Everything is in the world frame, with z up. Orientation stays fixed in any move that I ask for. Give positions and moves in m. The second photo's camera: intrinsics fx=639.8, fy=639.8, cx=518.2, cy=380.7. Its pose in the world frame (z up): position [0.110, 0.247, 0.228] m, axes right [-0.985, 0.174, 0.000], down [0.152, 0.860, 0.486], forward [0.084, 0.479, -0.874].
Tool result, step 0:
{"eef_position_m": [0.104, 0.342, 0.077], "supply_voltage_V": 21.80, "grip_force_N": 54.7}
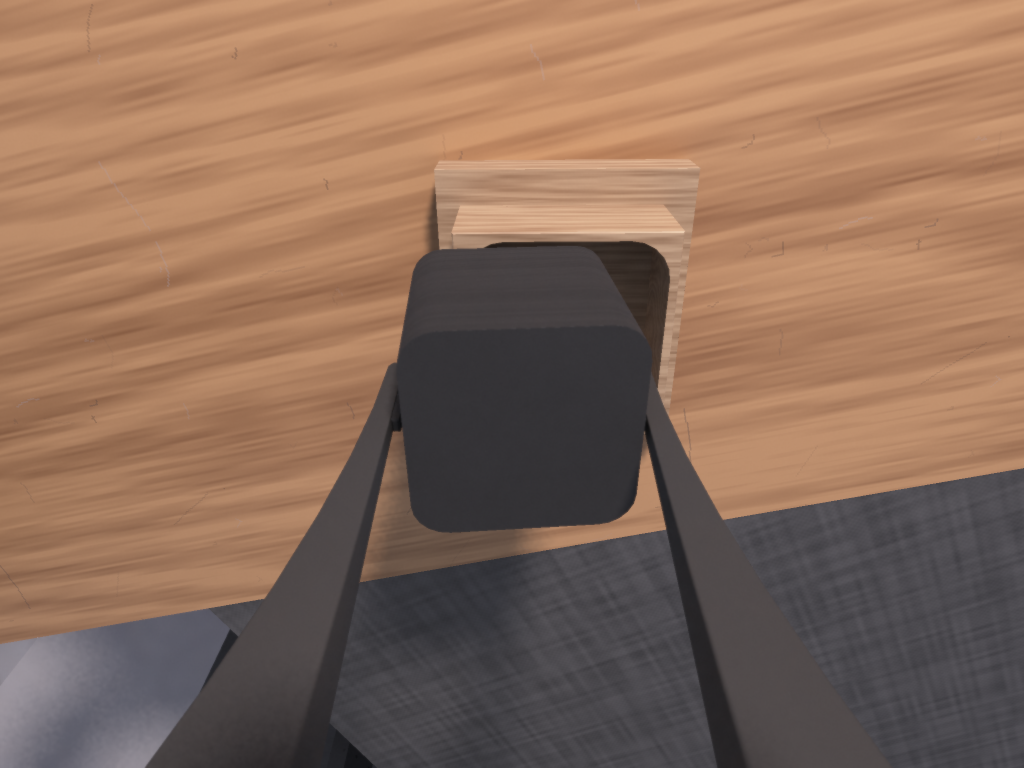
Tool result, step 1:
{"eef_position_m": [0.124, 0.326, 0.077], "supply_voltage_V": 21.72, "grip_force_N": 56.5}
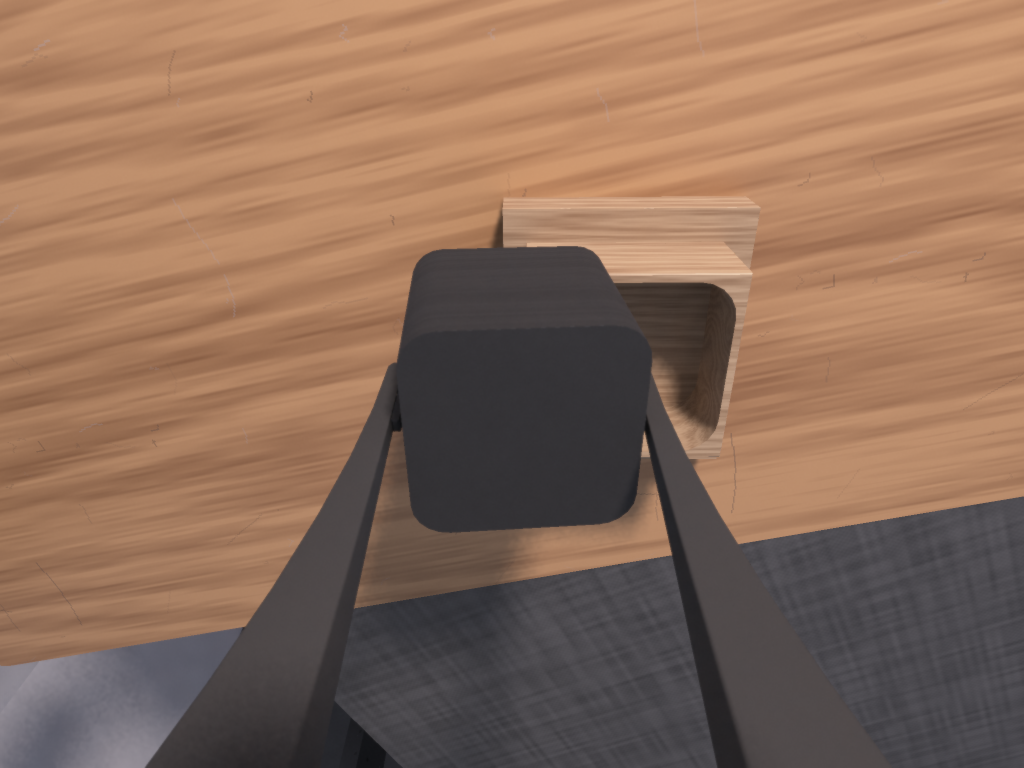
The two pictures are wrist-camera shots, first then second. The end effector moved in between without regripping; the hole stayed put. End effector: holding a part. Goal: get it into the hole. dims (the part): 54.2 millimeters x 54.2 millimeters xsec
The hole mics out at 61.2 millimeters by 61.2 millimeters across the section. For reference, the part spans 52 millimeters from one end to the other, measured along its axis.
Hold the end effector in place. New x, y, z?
[0.124, 0.326, 0.077]
